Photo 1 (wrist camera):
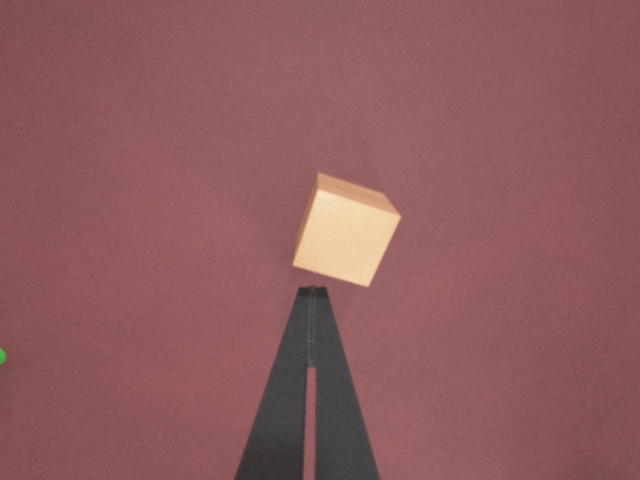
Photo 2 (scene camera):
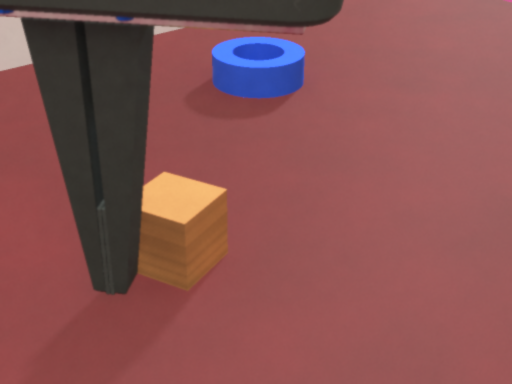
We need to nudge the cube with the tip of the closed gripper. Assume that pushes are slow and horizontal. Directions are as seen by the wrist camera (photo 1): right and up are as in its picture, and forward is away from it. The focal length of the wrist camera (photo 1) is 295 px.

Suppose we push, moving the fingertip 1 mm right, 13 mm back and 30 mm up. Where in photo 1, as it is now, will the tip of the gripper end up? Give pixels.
(314, 229)

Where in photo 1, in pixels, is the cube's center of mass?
(341, 226)

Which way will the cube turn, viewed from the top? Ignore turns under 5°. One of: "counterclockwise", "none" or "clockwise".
clockwise
